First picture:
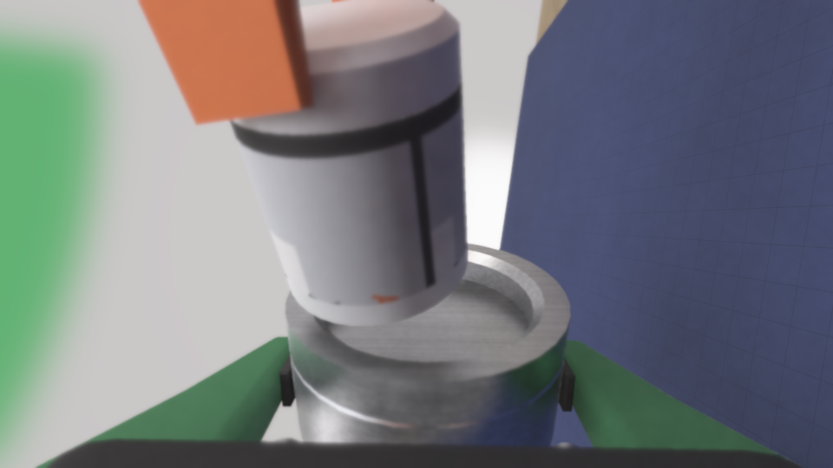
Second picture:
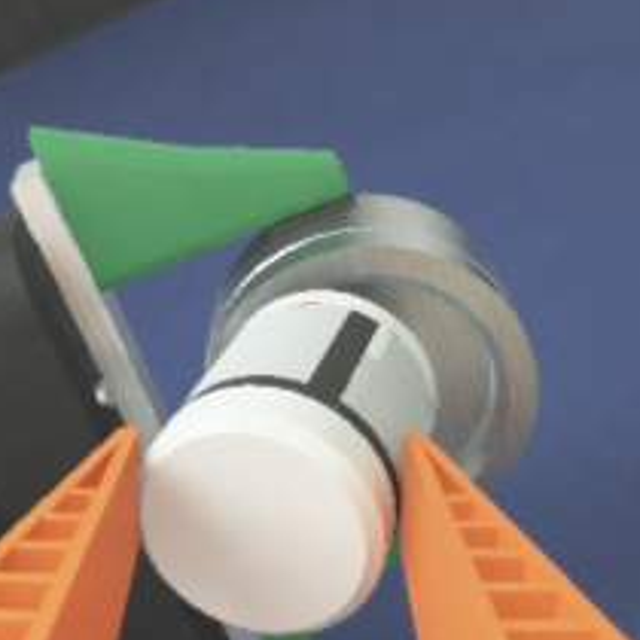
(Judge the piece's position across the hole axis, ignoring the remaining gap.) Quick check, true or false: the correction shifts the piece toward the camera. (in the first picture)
False
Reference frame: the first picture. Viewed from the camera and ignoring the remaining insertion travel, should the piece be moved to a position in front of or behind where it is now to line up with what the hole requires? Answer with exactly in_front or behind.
behind
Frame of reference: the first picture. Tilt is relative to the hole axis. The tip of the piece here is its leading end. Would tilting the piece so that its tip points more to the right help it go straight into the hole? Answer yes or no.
no
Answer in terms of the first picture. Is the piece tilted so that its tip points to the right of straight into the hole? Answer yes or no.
yes
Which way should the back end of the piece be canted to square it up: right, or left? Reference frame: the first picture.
It should be canted right.
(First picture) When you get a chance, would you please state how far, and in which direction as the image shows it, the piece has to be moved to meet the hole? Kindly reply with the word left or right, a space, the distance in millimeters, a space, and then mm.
right 9 mm
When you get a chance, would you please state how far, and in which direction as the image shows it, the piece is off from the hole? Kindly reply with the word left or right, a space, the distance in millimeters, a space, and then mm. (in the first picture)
left 9 mm
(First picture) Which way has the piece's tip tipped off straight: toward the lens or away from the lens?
Away from the lens, by 15°.
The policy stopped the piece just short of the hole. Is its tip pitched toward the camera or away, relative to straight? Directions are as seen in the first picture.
Its tip is pitched away from the camera.
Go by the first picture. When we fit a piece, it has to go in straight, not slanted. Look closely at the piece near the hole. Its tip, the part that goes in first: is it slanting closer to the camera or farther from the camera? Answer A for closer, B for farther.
B
